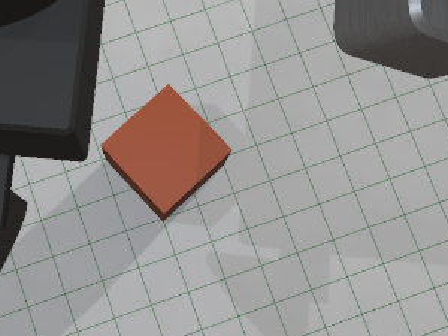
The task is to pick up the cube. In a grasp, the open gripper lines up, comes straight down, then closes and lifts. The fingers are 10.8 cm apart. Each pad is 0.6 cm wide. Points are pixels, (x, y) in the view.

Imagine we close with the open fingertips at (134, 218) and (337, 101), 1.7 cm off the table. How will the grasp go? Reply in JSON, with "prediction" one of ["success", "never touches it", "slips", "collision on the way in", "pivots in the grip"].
{"prediction": "slips"}
